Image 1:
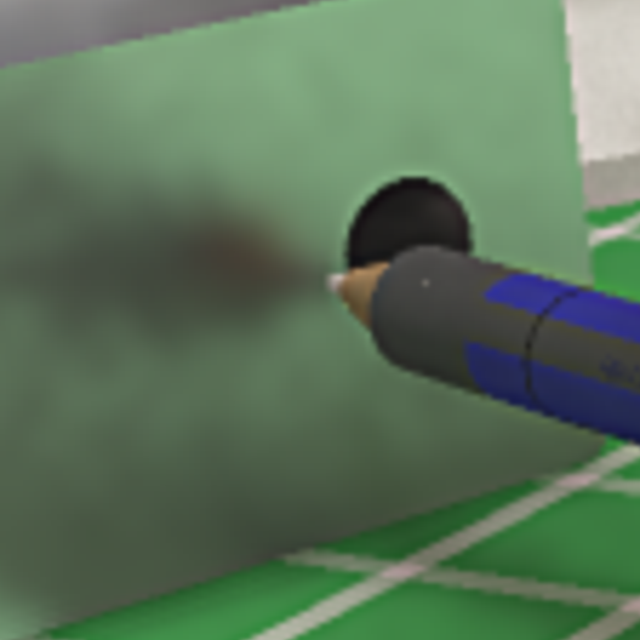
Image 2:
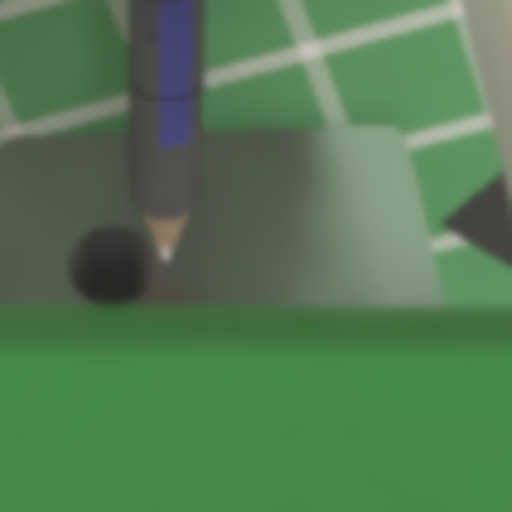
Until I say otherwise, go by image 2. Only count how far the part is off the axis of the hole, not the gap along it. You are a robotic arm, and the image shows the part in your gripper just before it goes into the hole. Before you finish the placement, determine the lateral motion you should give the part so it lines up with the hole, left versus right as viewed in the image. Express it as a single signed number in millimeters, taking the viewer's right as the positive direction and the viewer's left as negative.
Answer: -6.8 mm
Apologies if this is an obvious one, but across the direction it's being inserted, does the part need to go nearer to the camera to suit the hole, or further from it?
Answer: nearer
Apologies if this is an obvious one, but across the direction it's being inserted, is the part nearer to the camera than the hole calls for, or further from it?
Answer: further
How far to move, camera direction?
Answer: 0.9 mm toward the camera.
